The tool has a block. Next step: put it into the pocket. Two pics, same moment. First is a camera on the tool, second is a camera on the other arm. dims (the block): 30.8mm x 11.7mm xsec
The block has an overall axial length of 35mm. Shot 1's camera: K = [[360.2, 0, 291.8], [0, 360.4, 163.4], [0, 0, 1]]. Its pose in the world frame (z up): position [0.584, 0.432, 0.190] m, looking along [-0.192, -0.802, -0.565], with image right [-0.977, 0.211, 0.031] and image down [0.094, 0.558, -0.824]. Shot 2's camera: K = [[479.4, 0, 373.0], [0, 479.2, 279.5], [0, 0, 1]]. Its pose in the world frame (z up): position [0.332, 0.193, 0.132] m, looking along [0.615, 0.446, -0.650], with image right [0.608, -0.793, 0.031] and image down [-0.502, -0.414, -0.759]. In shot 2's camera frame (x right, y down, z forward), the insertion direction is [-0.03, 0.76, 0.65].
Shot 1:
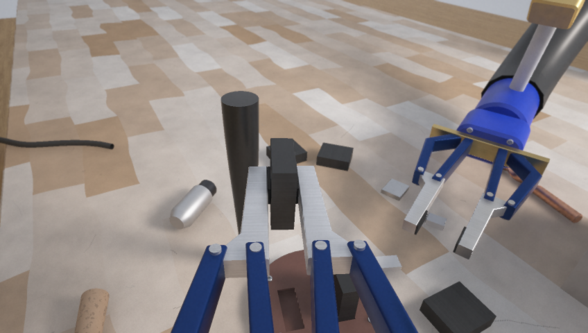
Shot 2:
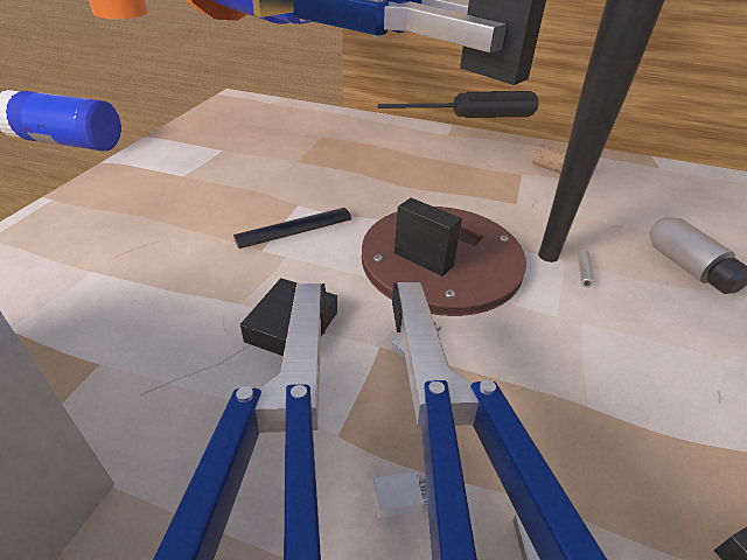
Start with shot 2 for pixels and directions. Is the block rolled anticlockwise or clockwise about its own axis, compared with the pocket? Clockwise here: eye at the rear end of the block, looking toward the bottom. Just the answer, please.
Clockwise
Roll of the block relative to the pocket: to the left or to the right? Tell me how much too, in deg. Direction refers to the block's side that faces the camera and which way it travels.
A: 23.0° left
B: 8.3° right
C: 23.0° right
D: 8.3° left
D
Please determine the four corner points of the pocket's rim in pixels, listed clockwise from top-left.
x=427, y=226, x=438, y=217, x=484, y=236, x=474, y=246
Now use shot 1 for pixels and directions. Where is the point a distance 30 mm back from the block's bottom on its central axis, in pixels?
x=282, y=163
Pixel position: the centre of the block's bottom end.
x=281, y=209
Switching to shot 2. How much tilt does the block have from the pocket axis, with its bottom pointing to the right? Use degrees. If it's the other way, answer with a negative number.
0.4
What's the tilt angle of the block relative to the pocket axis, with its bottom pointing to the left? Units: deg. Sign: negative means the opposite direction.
-0.4
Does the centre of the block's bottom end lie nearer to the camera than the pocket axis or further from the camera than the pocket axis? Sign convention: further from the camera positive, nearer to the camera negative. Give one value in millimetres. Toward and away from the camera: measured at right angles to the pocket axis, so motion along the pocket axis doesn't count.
6
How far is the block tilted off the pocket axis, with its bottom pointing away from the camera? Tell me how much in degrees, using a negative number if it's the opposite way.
0.8
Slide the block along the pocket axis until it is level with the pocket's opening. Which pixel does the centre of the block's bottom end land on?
x=464, y=227
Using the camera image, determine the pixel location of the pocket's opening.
x=455, y=231
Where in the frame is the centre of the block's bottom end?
x=493, y=74
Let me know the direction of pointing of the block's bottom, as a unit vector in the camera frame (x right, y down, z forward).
[-0.02, 0.75, 0.66]
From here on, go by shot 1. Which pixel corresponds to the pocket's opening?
x=290, y=308
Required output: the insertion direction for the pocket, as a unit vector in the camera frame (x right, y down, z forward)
[-0.03, 0.82, 0.57]
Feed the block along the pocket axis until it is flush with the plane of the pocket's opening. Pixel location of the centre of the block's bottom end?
x=279, y=307
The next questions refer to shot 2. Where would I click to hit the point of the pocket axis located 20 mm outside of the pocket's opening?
x=460, y=201
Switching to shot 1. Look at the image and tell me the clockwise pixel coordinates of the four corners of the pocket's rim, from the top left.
x=277, y=290, x=294, y=287, x=305, y=328, x=286, y=331
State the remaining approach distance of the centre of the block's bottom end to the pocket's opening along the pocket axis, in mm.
87 mm
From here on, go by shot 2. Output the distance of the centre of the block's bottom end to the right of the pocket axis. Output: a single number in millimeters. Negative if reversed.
5
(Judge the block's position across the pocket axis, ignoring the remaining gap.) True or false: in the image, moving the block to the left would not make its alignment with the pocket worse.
True
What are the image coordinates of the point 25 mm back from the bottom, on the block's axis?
x=503, y=15
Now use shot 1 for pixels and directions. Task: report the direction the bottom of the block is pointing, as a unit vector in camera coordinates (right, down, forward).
[-0.05, 0.83, 0.56]
